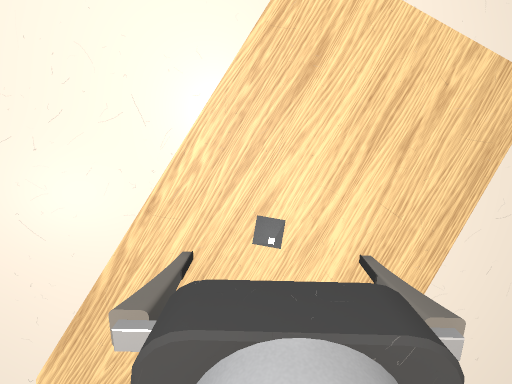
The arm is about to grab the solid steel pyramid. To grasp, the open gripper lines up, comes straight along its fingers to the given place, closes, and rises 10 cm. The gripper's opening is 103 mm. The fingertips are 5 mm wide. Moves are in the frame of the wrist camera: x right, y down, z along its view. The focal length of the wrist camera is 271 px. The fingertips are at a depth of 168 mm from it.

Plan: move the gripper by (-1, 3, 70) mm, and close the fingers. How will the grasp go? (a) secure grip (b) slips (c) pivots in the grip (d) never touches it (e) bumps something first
a
